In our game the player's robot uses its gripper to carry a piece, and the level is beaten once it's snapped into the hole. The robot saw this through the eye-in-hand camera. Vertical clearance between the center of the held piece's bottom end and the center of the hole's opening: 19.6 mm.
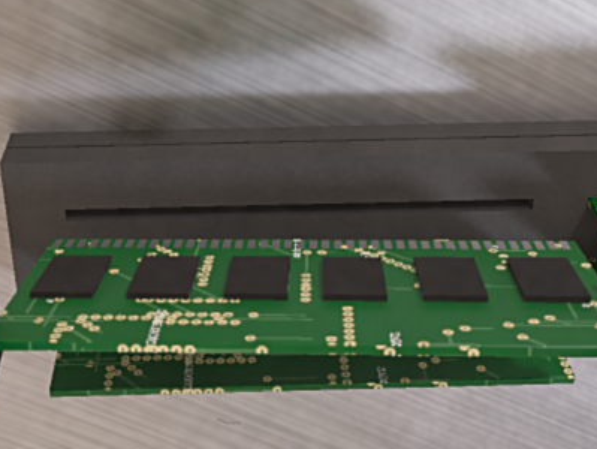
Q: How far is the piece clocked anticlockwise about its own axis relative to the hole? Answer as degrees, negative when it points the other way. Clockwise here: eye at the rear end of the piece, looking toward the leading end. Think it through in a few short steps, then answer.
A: Across its leading end, its midline runs from (65, 242) to (561, 245)
Matched to the hole, that would run from (65, 239) to (561, 248)
So it's rolled about 1° anticlockwise
=> 1
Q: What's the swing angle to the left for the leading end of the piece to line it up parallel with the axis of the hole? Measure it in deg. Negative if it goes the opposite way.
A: 3
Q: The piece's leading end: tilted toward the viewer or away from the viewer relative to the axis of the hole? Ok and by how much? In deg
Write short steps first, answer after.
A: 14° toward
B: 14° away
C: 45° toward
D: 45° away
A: Leading end at (309, 244)
30 mm back along its center line: (307, 323)
If it were straight, that would be at (326, 368)
The difference has a component of 42.2 px toward the viewer
At about 5.74 px/mm, that's 42.2 / 5.74 = 7.4 mm
Its rear end leans asin(7.4 / 30) = 14° that way, so its leading end points away from the viewer
=> B
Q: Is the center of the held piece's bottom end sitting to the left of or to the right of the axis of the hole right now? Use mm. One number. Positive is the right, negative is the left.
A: 0.8
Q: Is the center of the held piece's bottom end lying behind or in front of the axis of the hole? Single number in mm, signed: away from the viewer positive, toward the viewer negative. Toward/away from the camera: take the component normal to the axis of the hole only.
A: -5.9
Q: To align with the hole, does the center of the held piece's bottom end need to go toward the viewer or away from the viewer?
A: Away
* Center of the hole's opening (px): (300, 209)
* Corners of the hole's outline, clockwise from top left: (71, 209), (527, 198), (525, 210), (72, 220)
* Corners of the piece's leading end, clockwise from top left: (65, 238), (561, 240), (561, 249), (66, 247)
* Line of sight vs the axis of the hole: 33°
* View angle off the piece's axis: 21°
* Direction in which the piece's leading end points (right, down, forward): [0.07, -0.21, 0.97]
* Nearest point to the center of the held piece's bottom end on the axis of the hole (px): (308, 273)
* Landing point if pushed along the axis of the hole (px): (301, 182)
